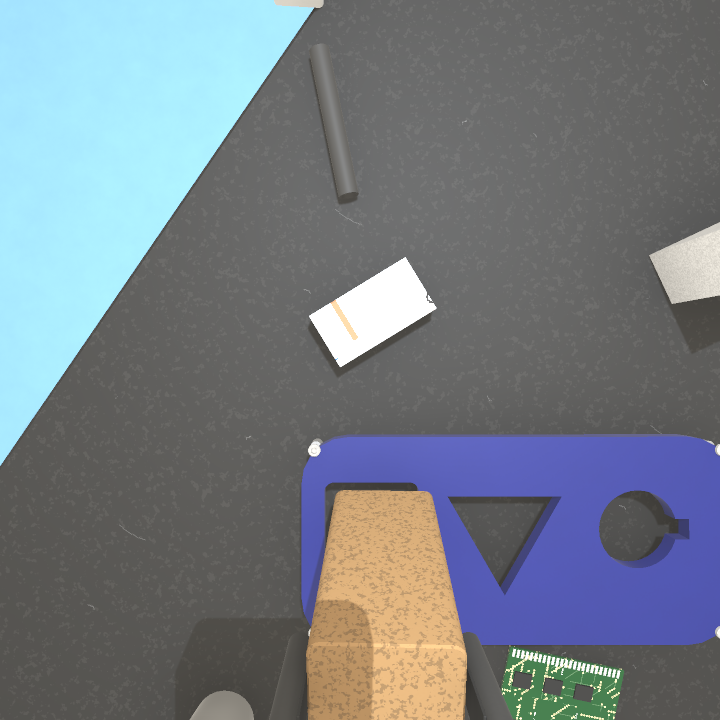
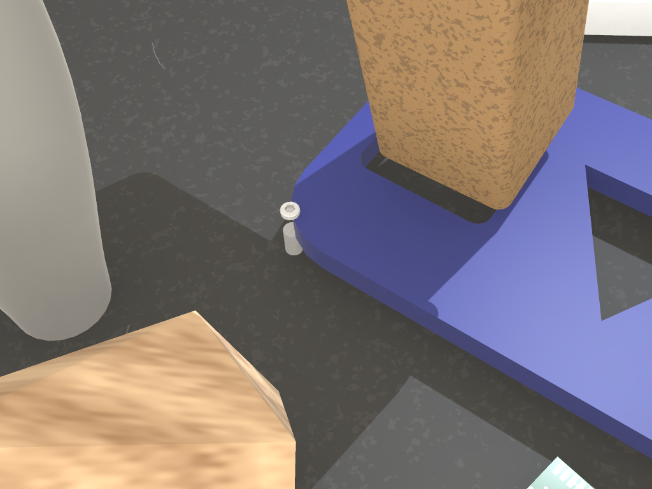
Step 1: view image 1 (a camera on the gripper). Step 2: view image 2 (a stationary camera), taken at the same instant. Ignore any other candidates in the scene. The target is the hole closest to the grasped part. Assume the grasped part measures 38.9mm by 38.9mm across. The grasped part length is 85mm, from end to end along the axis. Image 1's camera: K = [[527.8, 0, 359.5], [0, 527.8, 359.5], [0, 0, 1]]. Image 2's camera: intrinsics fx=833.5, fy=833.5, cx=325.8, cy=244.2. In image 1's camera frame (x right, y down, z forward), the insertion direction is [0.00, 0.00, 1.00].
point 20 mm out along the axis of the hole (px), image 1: [372, 546]
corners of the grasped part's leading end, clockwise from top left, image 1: [336, 490], [431, 491], [429, 577], [337, 576]
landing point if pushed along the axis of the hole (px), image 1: [382, 527]
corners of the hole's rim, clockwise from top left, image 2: [430, 76], [554, 132], [482, 228], [353, 162]
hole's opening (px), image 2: [454, 146]

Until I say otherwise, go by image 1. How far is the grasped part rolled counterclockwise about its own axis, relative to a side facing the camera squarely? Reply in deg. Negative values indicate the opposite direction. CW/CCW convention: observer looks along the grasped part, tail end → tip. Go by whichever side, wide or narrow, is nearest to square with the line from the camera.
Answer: -1

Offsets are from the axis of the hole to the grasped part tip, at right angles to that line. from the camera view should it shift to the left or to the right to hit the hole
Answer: to the left

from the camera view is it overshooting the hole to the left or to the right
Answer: to the right
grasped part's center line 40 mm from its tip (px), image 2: [472, 24]

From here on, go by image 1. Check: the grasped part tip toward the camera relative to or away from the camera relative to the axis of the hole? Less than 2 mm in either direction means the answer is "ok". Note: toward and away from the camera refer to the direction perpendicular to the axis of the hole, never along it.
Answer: ok
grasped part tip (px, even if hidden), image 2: [475, 127]

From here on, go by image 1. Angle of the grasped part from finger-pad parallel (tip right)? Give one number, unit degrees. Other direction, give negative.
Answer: 2

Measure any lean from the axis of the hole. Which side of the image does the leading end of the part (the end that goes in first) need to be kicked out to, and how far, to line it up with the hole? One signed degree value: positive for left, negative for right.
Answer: 3°
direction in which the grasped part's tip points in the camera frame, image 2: [0.18, 0.44, 0.88]
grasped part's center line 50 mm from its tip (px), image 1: [384, 618]
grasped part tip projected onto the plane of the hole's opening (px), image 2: [471, 151]
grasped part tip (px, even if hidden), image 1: [383, 534]

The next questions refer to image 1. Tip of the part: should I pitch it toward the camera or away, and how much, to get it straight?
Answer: Away, 11°

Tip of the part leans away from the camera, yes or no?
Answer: No
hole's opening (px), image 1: [371, 529]
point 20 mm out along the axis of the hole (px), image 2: [462, 94]
